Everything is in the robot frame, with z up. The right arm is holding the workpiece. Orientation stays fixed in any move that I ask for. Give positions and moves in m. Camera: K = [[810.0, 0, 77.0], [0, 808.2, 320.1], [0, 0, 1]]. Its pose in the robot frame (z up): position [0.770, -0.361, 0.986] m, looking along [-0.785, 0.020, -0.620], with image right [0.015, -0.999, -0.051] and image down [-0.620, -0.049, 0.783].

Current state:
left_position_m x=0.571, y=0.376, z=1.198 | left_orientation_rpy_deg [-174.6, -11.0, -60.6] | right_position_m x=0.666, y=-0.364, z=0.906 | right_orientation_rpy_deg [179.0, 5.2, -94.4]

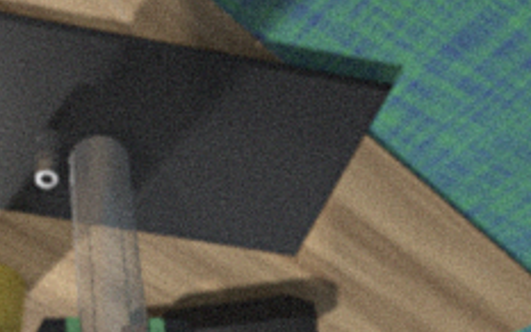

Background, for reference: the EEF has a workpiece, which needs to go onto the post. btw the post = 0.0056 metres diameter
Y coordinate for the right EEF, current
-0.364

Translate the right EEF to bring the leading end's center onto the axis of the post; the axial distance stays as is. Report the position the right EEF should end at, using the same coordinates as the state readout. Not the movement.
x=0.658, y=-0.354, z=0.906
